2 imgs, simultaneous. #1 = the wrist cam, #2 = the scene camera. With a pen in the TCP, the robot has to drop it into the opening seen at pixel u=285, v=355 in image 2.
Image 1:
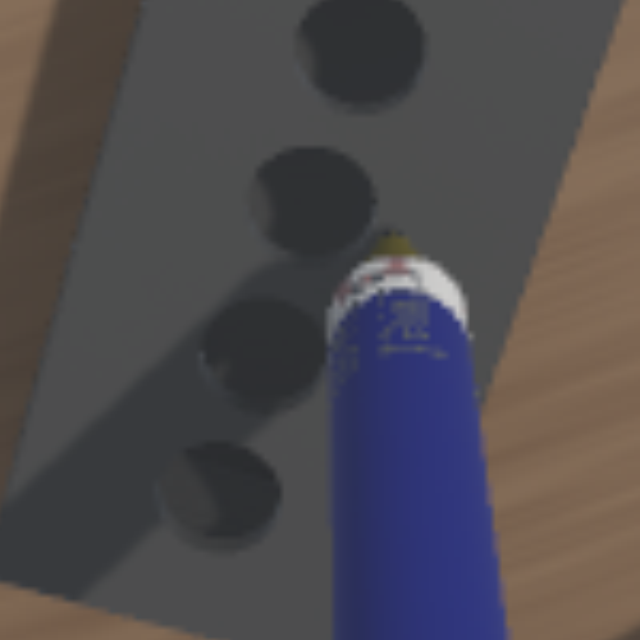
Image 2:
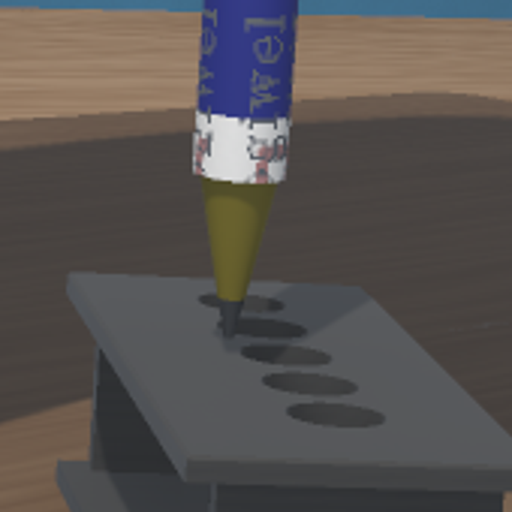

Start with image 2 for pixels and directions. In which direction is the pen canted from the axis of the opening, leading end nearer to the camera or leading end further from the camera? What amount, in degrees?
further, 1°
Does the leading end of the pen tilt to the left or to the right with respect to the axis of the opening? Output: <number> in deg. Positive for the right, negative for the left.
0
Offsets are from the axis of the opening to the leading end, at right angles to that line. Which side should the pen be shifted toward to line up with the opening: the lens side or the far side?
the far side
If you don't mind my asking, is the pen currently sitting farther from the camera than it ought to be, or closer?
closer
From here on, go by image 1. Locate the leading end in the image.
(391, 232)
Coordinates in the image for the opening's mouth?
(311, 207)
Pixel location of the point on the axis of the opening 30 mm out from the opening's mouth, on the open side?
(302, 365)
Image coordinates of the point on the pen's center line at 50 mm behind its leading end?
(411, 516)
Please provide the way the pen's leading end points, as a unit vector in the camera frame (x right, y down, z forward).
[-0.04, -0.29, 0.96]
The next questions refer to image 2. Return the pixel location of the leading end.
(228, 338)
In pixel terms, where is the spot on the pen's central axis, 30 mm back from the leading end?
(247, 60)
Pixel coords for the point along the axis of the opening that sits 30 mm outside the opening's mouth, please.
(307, 79)
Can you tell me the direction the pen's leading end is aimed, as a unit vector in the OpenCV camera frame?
[-0.11, 0.94, 0.31]
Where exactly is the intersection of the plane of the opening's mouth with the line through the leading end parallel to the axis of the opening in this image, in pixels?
(227, 353)
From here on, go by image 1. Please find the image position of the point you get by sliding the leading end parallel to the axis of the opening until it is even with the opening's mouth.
(391, 224)
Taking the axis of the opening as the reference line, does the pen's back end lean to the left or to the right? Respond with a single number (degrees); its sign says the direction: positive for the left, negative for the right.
-1
